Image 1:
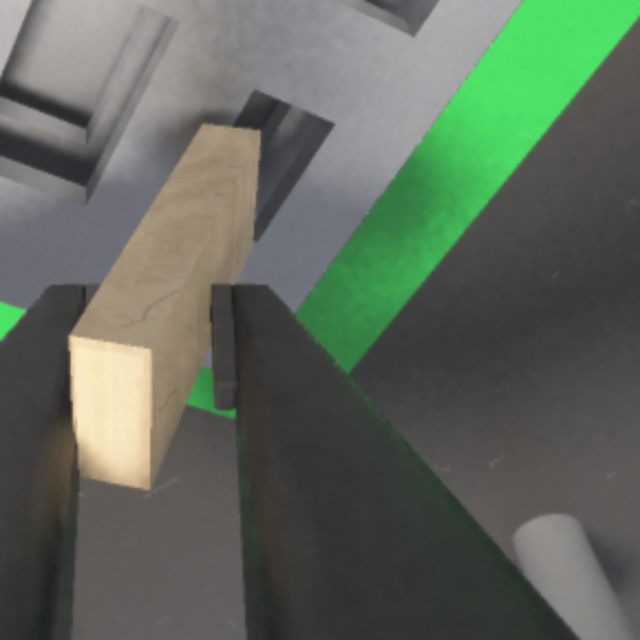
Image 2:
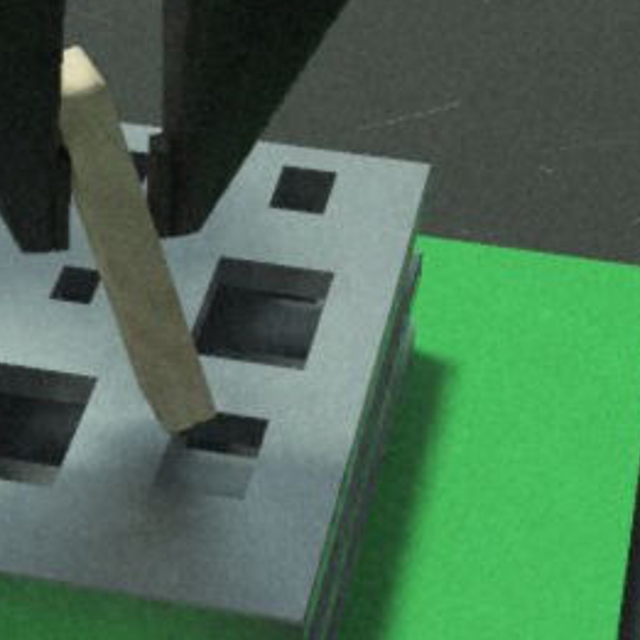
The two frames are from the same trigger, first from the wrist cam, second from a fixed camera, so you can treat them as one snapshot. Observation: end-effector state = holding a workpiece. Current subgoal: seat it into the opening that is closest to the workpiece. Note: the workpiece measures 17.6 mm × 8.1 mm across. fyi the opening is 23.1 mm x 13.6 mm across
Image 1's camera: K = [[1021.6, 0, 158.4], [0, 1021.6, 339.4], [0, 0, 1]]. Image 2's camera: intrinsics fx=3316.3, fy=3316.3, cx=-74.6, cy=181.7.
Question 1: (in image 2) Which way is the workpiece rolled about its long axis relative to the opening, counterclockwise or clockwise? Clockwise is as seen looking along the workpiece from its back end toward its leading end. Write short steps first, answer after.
Across its leading end, its midline runs from [157, 411] to [199, 394]
Matched to the opening, that would run from [156, 406] to [200, 399]
So it's rolled about 26° counterclockwise
Answer: Counterclockwise

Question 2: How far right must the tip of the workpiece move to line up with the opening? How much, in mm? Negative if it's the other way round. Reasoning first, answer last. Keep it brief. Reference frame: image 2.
Leading end at [178, 402], opening at [211, 452]
Gap along the axis ≈ 7.4 mm
Pushed straight in, it lands at [175, 445]
Its miss has a component of 36.5 px left
Scale that way ≈ 6.76 px/mm
Offset = 36.5 / 6.76 = 5.4 mm
Answer: 5.4

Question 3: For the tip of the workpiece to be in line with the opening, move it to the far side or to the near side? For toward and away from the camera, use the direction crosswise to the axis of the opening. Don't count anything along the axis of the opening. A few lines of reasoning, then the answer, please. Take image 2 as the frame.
Image 2: leading end at [178, 402], opening at [211, 452]
Image 1: leading end at [229, 184], opening at [255, 170]
Let g be the gap along the axis, d the offset away from image 2's camera, and s the offset to the right in image 2
s ≈ -5.4 mm
In image 2 it looks 6.8 mm out along the axis: 0.85 g + 0.53 d = 6.8
In image 1 it looks 1.1 mm out along the axis: 0.55 g - 0.71 d + 0.43 s = 1.1
Solving: g = 7.4 mm, d = 0.9 mm
Answer: Near side

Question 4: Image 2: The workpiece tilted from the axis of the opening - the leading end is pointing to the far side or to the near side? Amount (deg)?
Near side, 2°

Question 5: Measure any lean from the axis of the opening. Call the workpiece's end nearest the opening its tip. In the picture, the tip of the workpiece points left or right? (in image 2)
right
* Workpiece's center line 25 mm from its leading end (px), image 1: [185, 270]
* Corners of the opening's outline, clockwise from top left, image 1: [254, 88], [336, 123], [257, 242], [180, 213]
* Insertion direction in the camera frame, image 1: [-0.05, -0.67, 0.74]
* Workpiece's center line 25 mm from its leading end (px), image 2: [128, 257]
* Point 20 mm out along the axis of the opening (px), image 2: [220, 335]
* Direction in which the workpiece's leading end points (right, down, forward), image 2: [0.32, 0.87, 0.38]
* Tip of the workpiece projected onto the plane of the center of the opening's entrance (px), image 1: [224, 156]

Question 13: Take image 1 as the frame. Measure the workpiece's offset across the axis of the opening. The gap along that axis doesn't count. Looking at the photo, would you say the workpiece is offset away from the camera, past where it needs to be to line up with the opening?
No

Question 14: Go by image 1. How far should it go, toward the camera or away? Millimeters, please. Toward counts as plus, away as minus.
-3.6 mm
